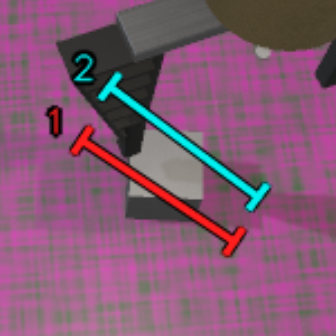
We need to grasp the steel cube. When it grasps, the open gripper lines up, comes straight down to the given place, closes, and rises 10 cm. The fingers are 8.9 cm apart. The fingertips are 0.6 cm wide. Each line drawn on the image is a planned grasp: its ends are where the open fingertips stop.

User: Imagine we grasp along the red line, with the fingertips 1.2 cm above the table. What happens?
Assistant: It's held firmly, and lifts cleanly.
